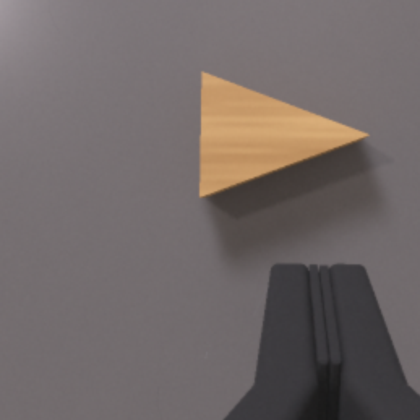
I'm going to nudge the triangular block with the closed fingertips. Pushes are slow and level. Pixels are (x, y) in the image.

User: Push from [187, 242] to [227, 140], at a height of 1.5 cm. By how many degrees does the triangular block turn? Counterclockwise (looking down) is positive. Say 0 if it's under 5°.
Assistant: -20

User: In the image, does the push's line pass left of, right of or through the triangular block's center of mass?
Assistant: Left of it

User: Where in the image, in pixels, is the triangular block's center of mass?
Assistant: [257, 136]

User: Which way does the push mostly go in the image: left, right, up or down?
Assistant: up
